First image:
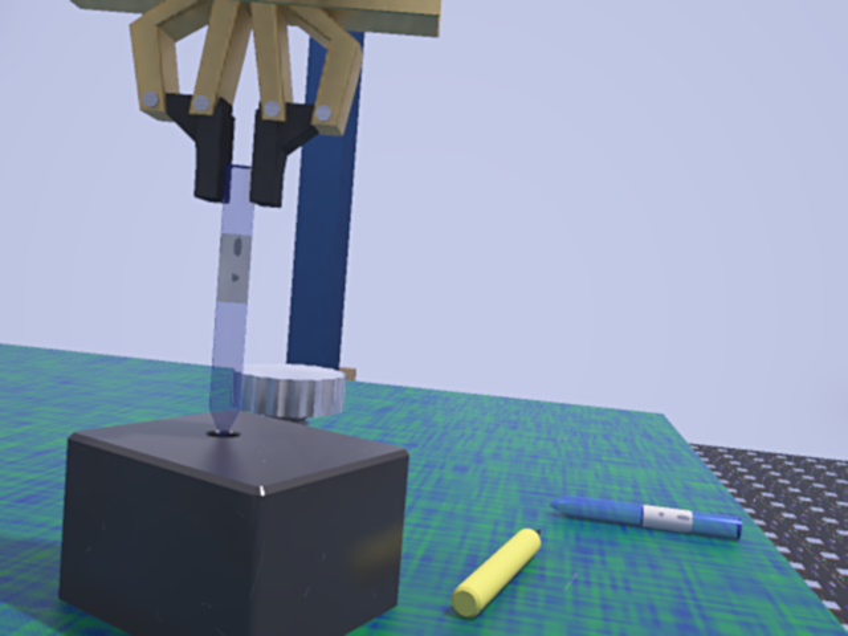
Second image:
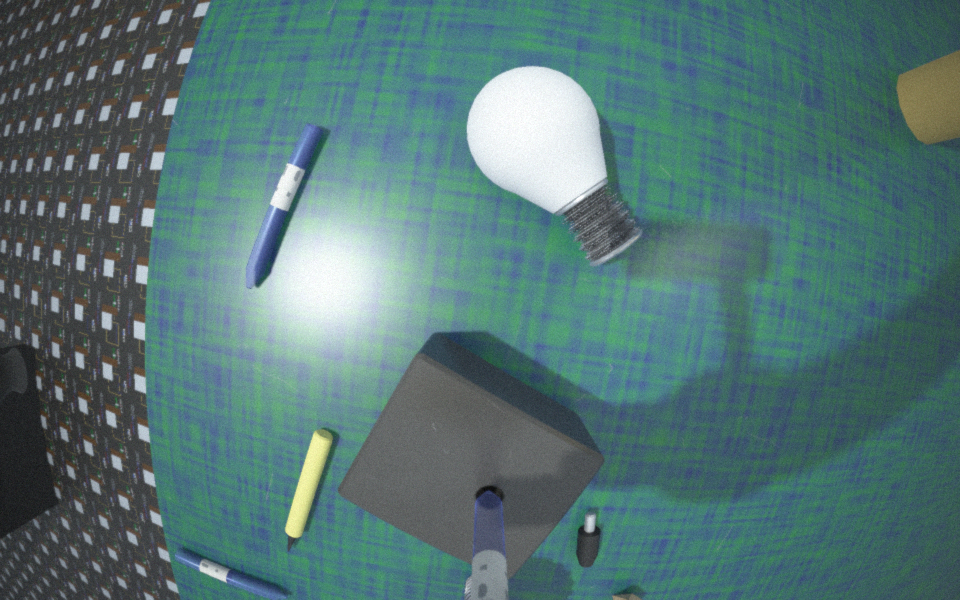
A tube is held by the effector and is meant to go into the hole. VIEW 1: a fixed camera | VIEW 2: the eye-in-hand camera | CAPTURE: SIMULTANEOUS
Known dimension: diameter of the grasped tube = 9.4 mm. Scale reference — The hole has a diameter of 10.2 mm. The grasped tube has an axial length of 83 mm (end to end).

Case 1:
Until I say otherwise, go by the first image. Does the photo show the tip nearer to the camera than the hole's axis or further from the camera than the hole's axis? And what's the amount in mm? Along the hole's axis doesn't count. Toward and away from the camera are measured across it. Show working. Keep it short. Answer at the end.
The first image: tip at [223, 435], hole at [223, 434]
The second image: tip at [488, 493], hole at [489, 498]
Let g be the gap along the axis, d the offset away from the first image's camera, and s the offset to the right in the first image
s ≈ -0.1 mm
In the first image it looks -0.3 mm out along the axis: 0.98 g + 0.22 d = -0.3
In the second image it looks -1.8 mm out along the axis: 0.51 g + 0.84 d + 0.21 s = -1.8
Solving: g = 0.2 mm, d = -2.2 mm
So: 2.2 mm nearer

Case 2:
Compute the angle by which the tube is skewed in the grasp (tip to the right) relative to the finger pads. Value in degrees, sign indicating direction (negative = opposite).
0
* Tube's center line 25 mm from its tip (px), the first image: [228, 355]
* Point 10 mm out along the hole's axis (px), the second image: [489, 512]
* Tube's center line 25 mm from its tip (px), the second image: [488, 531]
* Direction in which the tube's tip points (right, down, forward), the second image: [0.01, -0.08, 1.00]
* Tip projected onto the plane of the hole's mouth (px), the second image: [488, 493]
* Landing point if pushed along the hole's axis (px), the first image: [222, 435]
